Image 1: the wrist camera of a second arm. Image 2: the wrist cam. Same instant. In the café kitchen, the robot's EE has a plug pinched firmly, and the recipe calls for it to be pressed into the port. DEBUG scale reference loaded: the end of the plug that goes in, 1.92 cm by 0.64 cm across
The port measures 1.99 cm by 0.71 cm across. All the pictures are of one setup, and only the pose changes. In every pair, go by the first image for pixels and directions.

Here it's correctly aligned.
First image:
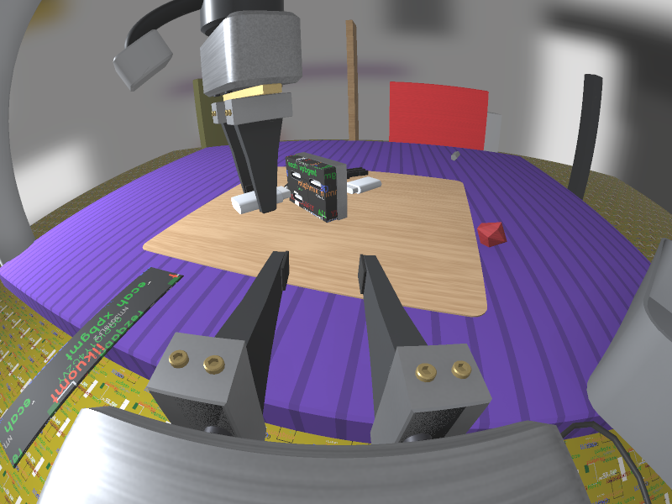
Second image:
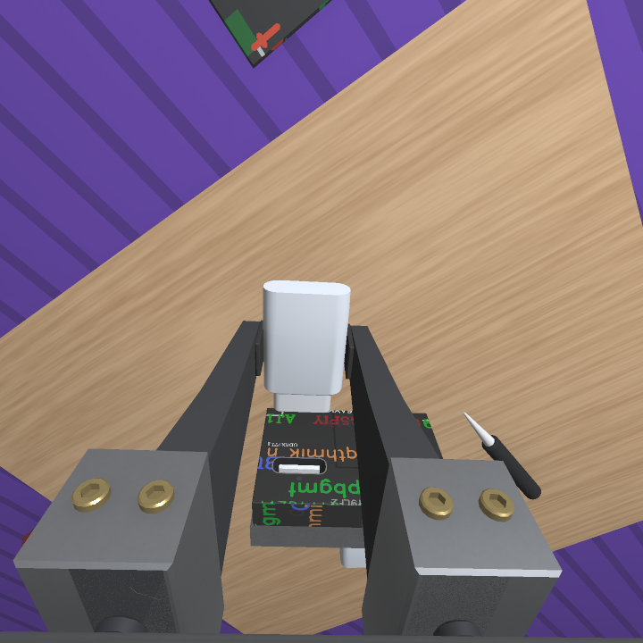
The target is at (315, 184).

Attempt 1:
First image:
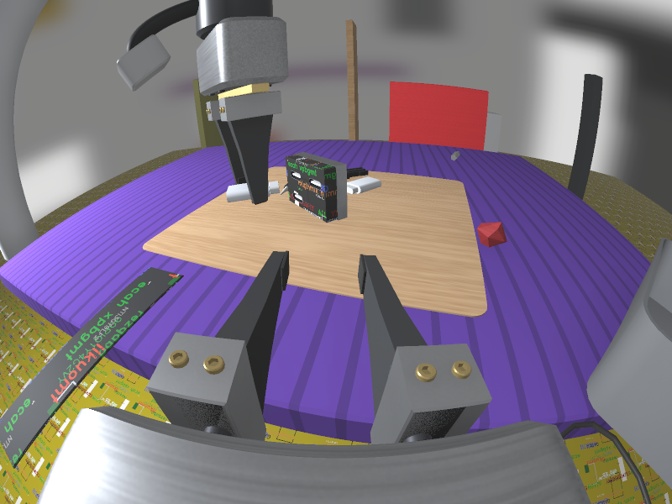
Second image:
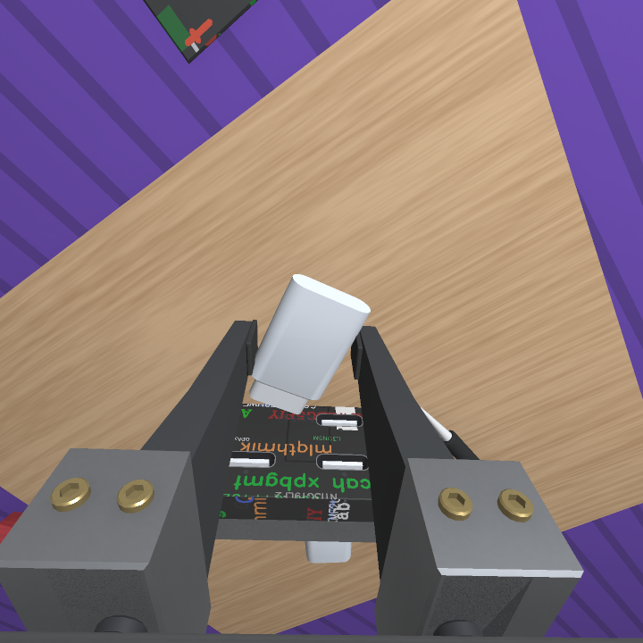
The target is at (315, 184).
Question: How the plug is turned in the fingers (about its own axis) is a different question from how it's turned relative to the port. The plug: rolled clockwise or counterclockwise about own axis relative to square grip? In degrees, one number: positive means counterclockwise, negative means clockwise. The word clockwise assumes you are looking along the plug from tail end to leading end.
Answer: 0

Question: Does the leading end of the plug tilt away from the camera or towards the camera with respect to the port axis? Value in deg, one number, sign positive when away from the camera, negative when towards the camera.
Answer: -21

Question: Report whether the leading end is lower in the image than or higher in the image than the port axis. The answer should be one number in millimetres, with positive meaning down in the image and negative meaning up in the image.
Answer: -5.4

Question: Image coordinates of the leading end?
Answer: (278, 186)

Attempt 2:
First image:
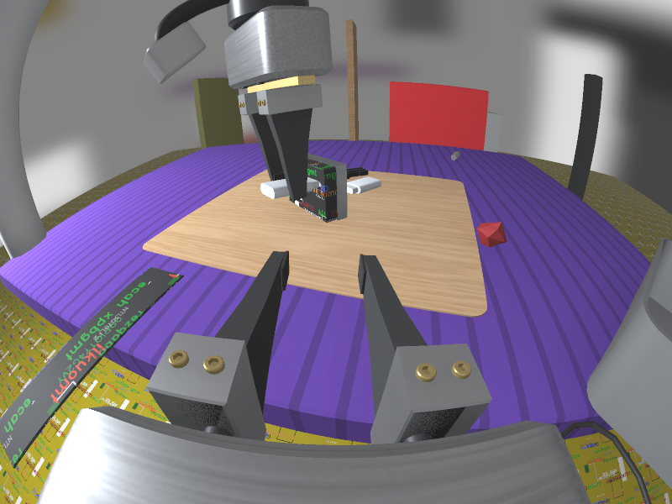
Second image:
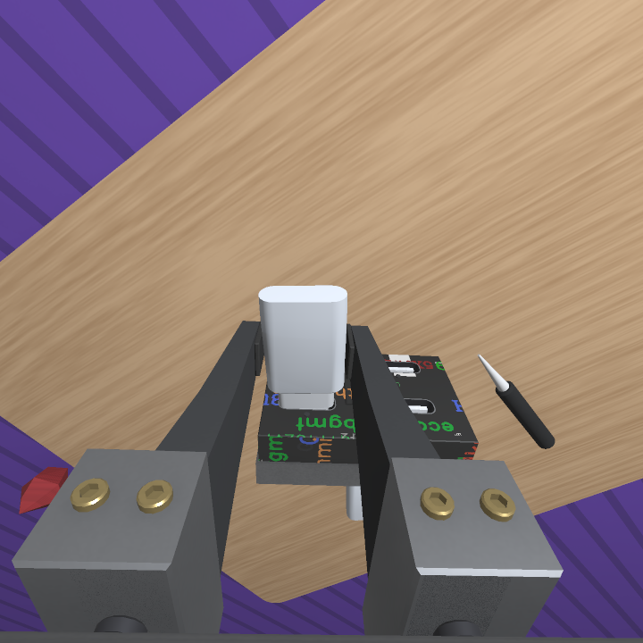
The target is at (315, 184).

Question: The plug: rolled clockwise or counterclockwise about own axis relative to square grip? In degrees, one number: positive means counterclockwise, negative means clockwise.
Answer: 0

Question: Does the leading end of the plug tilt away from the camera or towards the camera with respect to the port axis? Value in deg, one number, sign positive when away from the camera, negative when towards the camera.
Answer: +5

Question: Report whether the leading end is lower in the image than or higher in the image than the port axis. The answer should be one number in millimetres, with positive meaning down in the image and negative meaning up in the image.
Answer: -1.8

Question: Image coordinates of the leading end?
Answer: (313, 182)

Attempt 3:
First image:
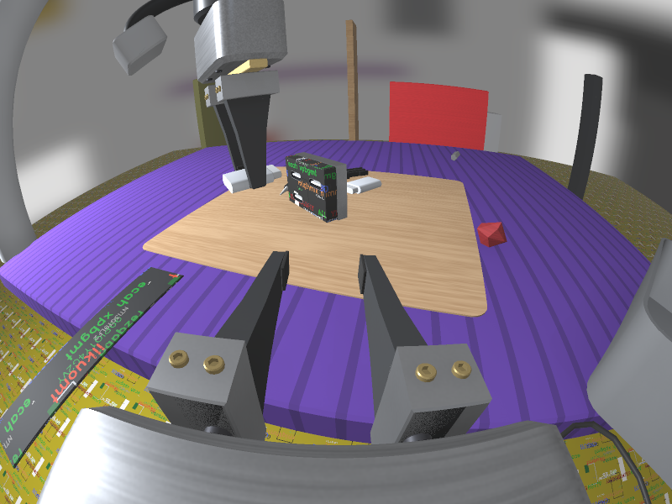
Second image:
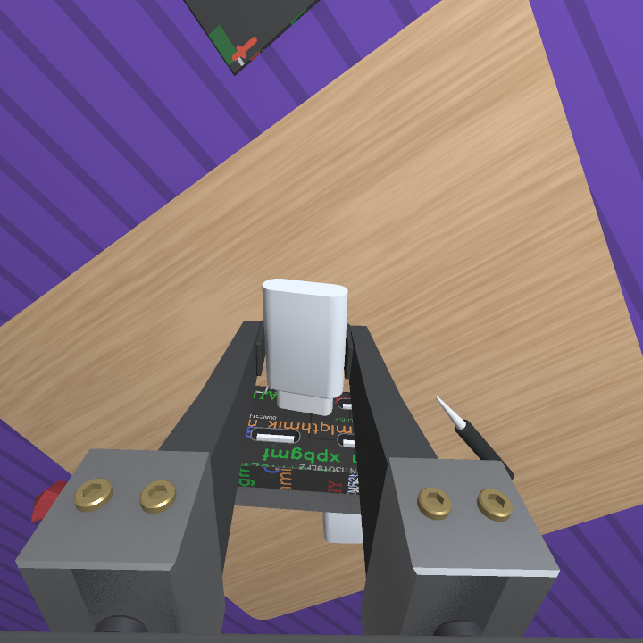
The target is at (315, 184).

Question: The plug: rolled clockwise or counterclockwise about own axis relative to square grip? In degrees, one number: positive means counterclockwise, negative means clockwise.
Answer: -14

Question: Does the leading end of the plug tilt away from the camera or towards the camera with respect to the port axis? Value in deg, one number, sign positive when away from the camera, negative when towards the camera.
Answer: +2

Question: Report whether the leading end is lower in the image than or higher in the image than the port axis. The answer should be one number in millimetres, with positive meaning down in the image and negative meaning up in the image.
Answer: -19.1

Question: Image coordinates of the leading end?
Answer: (276, 170)

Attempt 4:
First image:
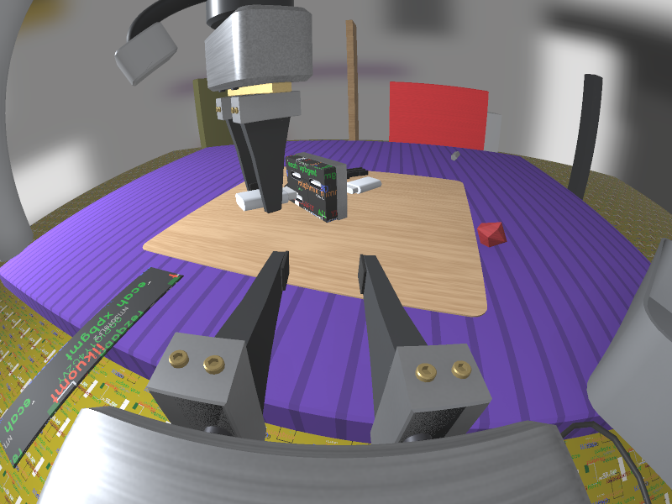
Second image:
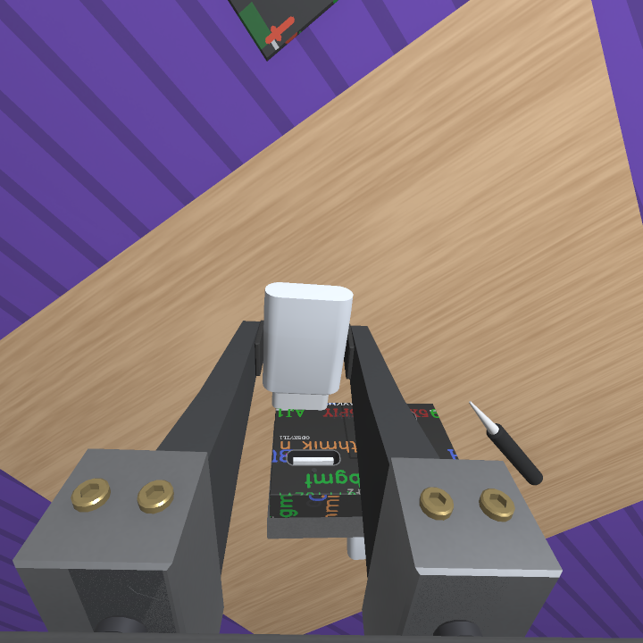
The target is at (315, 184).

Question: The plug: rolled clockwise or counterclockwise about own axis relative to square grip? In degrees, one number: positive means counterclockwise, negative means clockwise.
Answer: +2

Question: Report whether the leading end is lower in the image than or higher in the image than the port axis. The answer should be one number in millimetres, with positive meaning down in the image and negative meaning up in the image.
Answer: +2.2

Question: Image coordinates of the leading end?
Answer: (291, 192)
